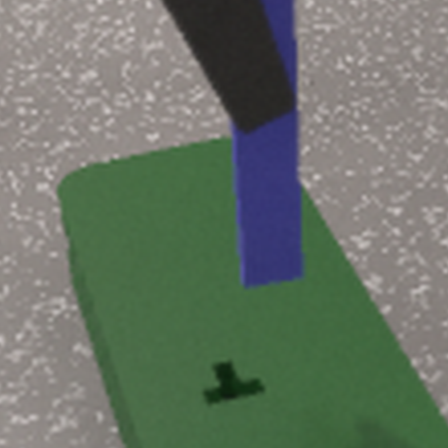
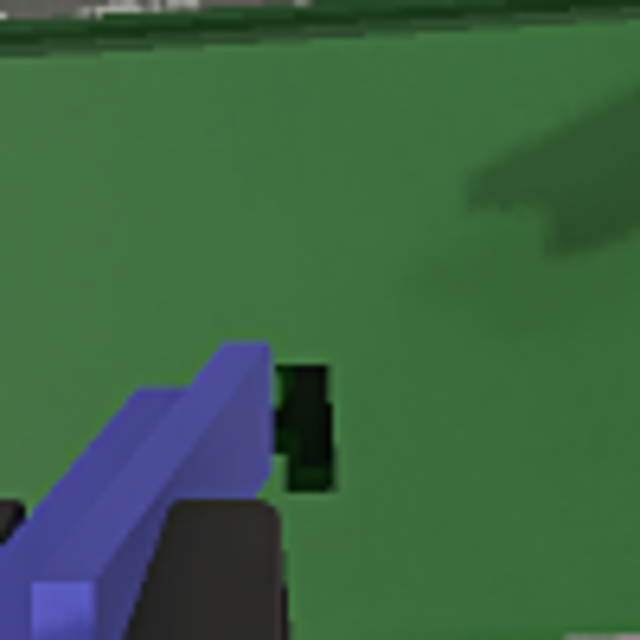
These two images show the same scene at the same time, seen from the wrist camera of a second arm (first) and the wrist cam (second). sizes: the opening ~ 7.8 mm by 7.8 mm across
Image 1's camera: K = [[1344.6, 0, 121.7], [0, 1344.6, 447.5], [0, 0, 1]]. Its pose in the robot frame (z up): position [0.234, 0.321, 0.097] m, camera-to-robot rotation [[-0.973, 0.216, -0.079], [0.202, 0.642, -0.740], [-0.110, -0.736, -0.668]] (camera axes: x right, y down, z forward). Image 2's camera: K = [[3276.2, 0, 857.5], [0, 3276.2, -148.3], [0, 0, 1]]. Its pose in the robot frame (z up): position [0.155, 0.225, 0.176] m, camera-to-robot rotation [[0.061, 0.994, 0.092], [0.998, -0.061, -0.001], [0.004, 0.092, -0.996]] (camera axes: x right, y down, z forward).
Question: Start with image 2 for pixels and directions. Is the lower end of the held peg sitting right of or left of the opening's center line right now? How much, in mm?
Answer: 0 mm
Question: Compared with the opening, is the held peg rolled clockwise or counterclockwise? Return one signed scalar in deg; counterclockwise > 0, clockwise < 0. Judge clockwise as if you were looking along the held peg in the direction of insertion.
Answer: -3
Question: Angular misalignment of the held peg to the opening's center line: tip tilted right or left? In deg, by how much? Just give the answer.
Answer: 0 deg
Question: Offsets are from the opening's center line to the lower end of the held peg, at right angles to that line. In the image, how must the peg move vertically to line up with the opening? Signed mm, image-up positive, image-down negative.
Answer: -6 mm
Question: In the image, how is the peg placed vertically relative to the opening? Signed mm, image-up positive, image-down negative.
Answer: +6 mm
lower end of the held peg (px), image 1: (267, 266)
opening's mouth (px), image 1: (228, 380)
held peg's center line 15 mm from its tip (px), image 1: (262, 159)
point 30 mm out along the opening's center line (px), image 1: (214, 181)
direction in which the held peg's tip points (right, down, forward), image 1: [0.11, 0.74, 0.66]
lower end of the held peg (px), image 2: (205, 406)
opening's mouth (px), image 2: (267, 431)
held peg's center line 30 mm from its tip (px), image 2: (73, 580)
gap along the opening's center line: 16 mm
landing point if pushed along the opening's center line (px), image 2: (259, 333)
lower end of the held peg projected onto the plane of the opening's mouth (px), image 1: (272, 370)
